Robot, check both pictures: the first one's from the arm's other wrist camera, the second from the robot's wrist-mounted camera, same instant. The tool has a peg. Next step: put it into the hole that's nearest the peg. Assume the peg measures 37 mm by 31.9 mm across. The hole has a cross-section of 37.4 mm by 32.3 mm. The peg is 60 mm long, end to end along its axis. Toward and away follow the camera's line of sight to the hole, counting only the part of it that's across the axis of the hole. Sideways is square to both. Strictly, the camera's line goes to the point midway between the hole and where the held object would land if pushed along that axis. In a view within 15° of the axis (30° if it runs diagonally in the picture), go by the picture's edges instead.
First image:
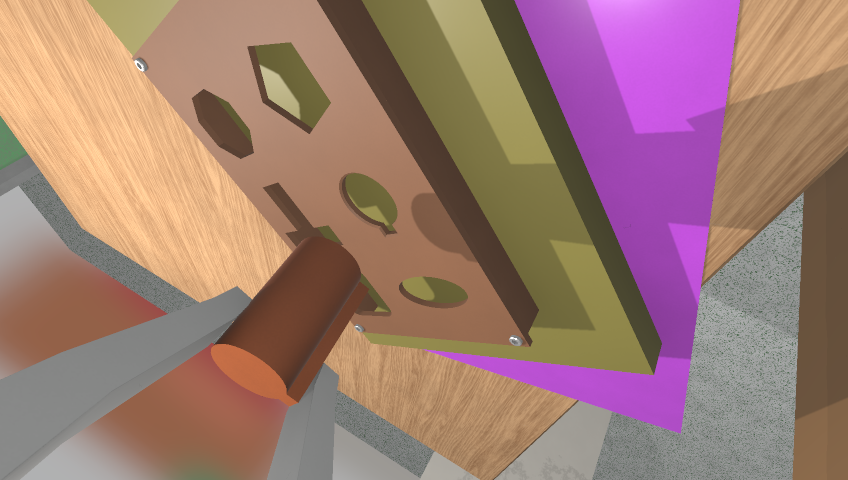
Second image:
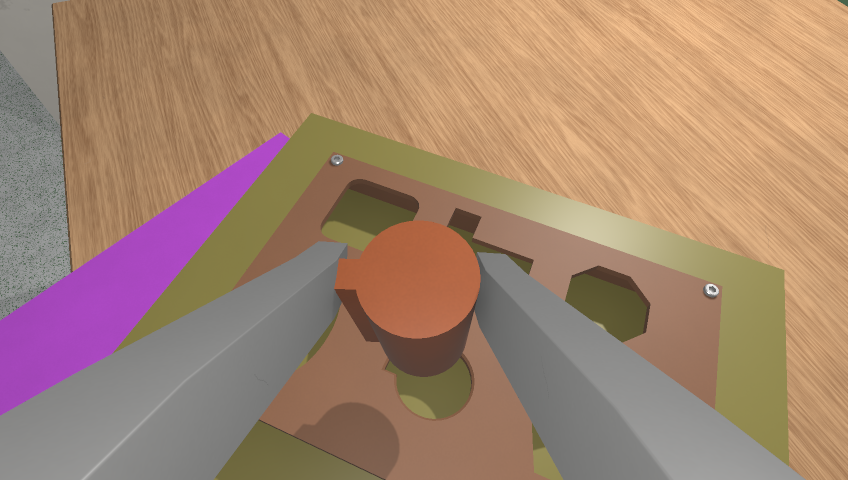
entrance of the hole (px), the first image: [368, 202]
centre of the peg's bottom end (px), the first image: [329, 263]
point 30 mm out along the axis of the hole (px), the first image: [330, 242]
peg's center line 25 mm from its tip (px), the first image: [299, 303]
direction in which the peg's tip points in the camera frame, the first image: [0.36, -0.63, 0.69]
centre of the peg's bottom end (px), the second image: [423, 332]
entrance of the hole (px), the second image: [434, 378]
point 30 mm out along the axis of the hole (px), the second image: [439, 353]
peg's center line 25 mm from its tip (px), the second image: [421, 313]
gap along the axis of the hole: 35.3 mm
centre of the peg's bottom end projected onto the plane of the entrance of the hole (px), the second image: [420, 364]
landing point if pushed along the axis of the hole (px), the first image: [372, 215]
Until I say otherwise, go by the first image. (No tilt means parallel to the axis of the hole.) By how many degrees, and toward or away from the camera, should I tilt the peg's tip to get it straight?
9 degrees, toward the camera.
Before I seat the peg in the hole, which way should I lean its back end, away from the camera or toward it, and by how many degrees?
Away from the camera, by 9 degrees.
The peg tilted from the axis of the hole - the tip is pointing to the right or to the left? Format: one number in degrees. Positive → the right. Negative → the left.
-4
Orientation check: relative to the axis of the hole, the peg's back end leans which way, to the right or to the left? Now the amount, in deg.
4° right
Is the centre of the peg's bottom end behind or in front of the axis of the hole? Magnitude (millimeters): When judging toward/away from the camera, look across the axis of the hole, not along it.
6.0 mm behind
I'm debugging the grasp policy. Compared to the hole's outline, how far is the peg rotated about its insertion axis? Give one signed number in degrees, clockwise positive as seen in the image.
-20°
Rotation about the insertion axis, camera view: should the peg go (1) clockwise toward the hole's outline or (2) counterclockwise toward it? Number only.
1
